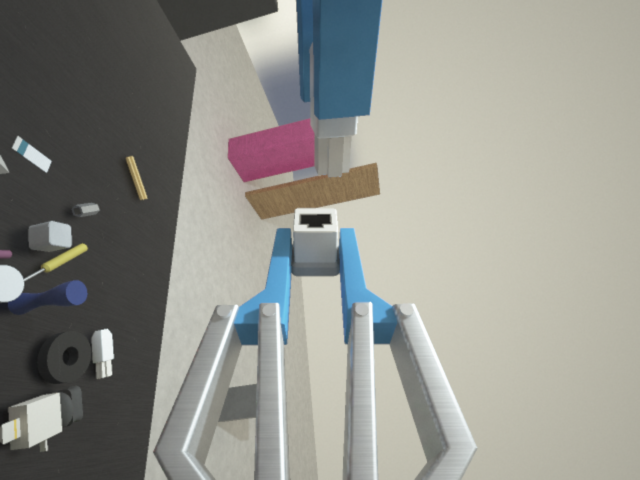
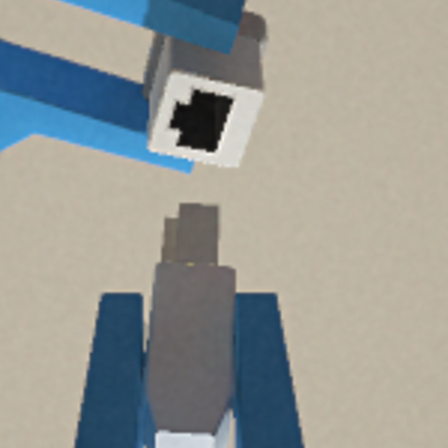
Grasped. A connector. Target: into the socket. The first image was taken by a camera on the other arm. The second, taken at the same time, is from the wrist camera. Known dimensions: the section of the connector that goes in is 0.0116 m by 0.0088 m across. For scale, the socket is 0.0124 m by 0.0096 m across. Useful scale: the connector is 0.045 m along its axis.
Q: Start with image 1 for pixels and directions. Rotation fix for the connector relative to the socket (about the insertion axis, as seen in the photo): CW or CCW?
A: CW

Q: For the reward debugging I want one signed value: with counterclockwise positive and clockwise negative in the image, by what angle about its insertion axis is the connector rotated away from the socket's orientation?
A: 12°

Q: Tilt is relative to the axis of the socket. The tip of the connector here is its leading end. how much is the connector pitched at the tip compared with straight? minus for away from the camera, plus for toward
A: -3°

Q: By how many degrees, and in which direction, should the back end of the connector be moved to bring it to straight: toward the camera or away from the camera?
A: 3°, away from the camera

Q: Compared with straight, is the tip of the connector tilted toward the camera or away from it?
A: The tip is tilted 3° away from the camera.

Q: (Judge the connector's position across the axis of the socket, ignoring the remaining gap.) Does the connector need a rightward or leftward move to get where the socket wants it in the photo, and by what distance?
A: Leftward, 6.1 mm

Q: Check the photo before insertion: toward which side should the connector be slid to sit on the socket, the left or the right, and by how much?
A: The left, 6.1 mm
